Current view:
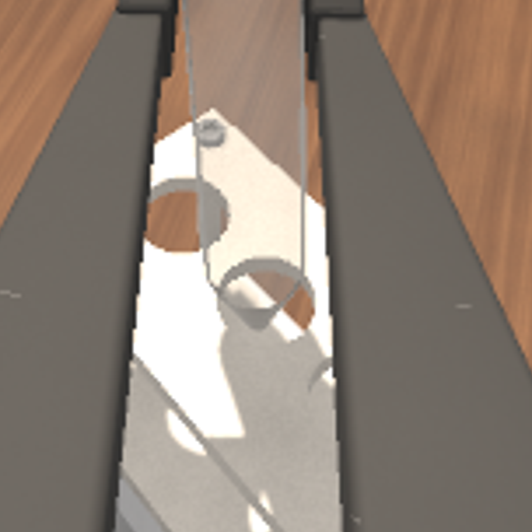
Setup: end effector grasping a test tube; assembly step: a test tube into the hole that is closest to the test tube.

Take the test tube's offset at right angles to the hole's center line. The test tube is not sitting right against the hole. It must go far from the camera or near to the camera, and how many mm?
Far from the camera, by 5.5 mm.
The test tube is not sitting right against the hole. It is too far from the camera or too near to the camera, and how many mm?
Too near to the camera, by 5.5 mm.
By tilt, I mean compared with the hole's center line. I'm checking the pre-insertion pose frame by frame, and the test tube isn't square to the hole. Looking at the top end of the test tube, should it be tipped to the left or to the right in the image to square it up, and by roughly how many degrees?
To the right, about 3°
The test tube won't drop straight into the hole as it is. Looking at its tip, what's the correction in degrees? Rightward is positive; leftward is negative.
-3°
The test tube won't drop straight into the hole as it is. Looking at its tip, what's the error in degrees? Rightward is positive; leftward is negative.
+3°
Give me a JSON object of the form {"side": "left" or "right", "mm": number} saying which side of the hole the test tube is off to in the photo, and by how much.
{"side": "left", "mm": 1.4}
